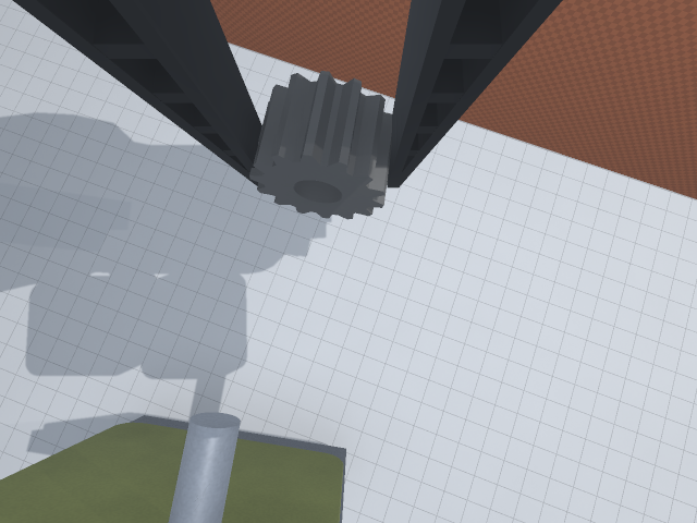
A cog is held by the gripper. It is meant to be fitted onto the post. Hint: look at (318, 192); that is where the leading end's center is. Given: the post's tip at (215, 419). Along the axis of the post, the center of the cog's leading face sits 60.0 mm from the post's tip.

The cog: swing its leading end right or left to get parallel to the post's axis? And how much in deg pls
2° right
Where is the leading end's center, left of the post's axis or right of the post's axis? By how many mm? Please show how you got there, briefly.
Leading end at (318, 192), post at (215, 419)
Gap along the axis ≈ 60.0 mm
Pushed straight on, it lands at (276, 433)
Its miss has a component of 62.0 px right
Scale that way ≈ 4.26 px/mm
Offset = 62.0 / 4.26 = 14.6 mm
Final answer: 14.6 mm right
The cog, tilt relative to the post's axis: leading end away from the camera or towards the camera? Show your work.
If it were straight, the cog would be seen about 107° from end-on
It's seen about 115° from end-on
Its tail end leans 115 - 107 = 8° away from the camera, so its leading end points towards the camera
Final answer: towards
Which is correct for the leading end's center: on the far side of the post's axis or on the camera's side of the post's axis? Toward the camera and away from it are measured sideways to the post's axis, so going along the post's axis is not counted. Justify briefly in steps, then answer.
Leading end at (318, 192), post at (215, 419)
Gap along the axis ≈ 60.0 mm
Pushed straight on, it lands at (276, 433)
Its miss has a component of 8.8 px towards the camera
Scale that way ≈ 1.42 px/mm
Offset = 8.8 / 1.42 = 6.2 mm
Final answer: camera's side
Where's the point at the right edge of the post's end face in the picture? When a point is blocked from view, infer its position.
(240, 421)
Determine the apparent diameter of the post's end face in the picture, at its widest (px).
50
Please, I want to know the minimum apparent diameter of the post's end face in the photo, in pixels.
16
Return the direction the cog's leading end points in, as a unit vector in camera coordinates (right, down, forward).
[-0.15, 0.95, -0.28]
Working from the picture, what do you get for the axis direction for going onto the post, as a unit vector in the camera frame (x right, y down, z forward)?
[-0.15, 0.98, -0.15]
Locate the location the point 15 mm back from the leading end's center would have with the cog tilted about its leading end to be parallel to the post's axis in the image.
(327, 138)
